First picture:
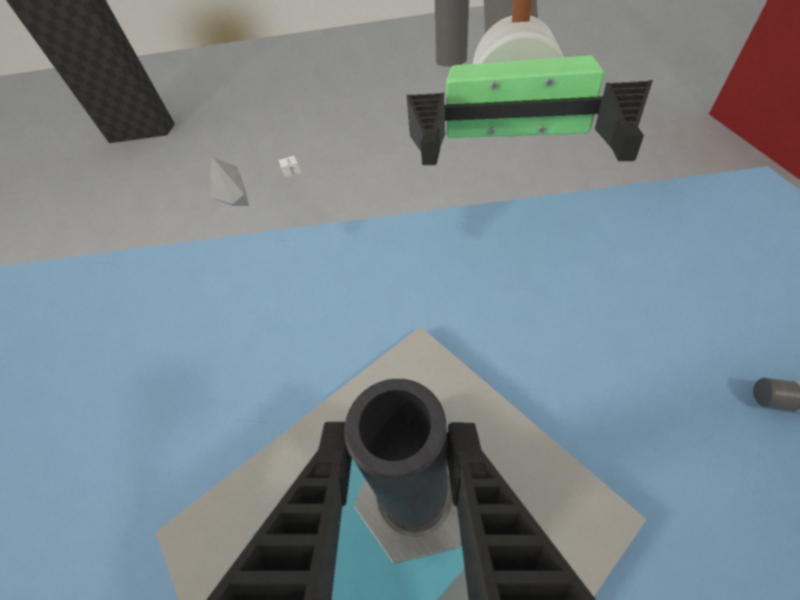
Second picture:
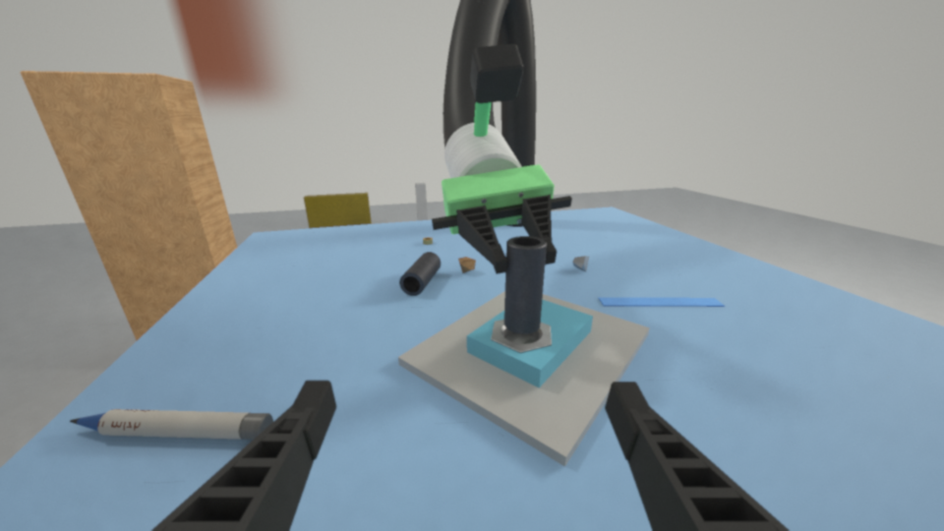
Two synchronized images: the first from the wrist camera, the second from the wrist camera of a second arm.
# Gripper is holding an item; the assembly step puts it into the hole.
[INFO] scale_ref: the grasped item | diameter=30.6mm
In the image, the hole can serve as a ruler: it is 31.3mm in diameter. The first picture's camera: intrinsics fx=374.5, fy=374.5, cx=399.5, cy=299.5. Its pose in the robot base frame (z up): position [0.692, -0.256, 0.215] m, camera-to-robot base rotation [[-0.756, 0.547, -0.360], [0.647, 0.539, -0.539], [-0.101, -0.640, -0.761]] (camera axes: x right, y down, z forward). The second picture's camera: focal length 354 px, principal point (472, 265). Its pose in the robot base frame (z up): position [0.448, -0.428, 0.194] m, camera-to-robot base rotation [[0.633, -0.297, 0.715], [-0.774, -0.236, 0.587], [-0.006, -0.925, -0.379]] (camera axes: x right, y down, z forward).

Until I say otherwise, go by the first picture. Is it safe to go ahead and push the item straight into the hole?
Yes. It's lined up and straight, so guide it straight in.
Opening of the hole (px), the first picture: (414, 492)
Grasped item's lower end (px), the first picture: (413, 487)
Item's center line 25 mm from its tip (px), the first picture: (408, 470)
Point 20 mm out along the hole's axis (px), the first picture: (410, 480)
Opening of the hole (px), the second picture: (521, 331)
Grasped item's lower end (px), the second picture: (522, 323)
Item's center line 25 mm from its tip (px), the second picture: (523, 297)
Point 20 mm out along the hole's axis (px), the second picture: (522, 311)
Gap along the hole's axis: 8 mm
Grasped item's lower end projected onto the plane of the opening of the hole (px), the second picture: (521, 331)
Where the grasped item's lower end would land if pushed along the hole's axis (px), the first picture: (414, 491)
